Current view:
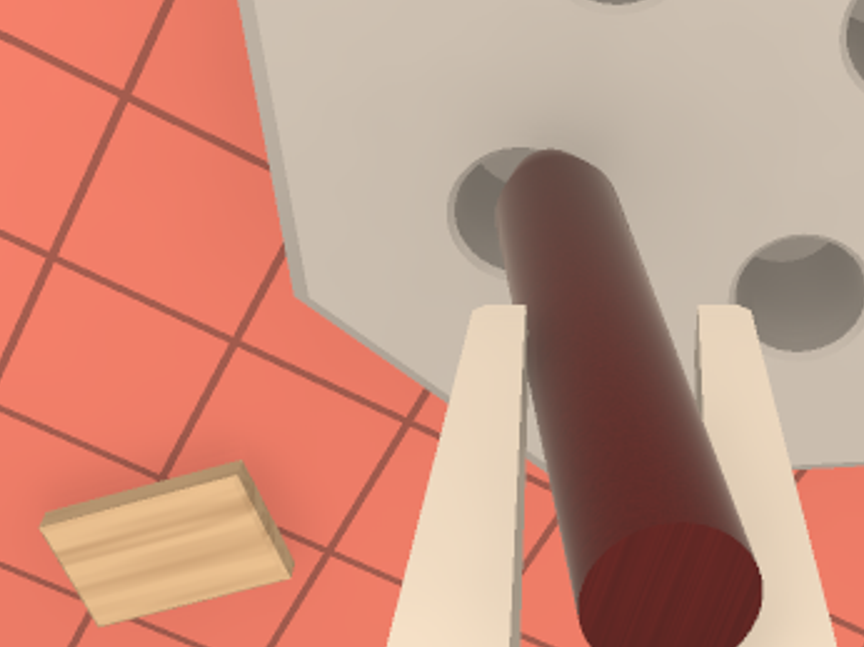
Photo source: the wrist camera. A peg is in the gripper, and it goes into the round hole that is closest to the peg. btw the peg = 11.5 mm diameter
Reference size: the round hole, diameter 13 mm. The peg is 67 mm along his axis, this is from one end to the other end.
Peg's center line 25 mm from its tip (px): (582,300)
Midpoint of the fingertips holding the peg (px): (611,328)
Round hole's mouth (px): (521,216)
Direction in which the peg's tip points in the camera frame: [-0.14, -0.46, 0.88]

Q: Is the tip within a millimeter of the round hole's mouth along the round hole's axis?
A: Yes
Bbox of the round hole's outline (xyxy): [454, 154, 588, 275]
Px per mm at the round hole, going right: 10.4

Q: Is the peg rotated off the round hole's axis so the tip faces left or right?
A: Left

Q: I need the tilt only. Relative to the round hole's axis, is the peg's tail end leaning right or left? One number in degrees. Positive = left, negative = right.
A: -7.7
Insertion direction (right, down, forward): [0.00, -0.52, 0.86]
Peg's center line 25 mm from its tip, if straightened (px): (540,318)
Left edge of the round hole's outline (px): (454,210)

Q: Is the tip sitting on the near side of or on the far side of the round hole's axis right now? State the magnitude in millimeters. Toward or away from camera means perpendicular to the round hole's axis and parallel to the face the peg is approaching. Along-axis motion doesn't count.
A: 3.7 mm to the near side

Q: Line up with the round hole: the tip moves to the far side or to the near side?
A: Far side
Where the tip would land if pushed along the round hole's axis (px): (549,183)

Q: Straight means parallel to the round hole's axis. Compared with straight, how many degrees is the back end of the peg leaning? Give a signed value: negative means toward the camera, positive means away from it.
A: -4.2°

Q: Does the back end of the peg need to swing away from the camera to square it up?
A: Yes

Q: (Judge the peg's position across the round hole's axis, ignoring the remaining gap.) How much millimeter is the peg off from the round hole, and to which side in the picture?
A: 2.4 mm to the right
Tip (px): (549,186)
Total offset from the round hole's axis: 4.5 mm
